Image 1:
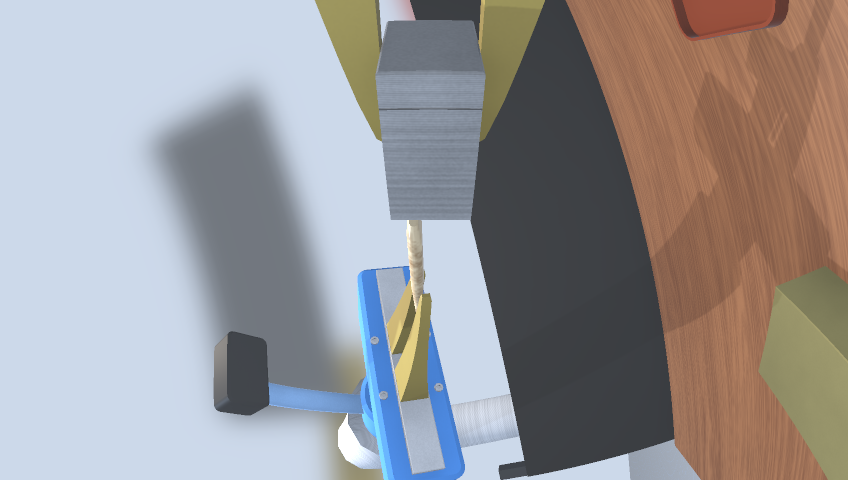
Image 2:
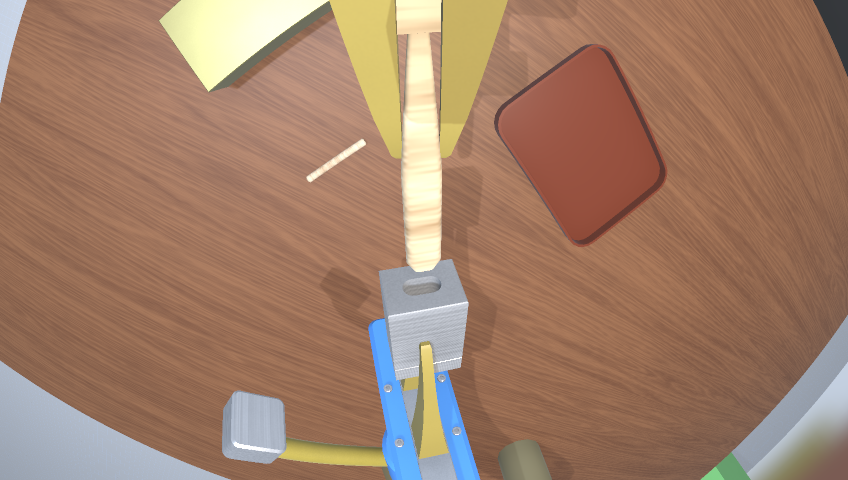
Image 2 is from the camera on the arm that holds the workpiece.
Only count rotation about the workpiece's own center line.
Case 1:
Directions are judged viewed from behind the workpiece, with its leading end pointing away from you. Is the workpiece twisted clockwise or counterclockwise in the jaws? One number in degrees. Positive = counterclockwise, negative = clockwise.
11.9
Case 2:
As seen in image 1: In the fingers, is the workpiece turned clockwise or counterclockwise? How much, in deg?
clockwise, 11.9 degrees
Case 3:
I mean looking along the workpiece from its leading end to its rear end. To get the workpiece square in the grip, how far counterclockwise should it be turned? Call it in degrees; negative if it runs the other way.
11.9
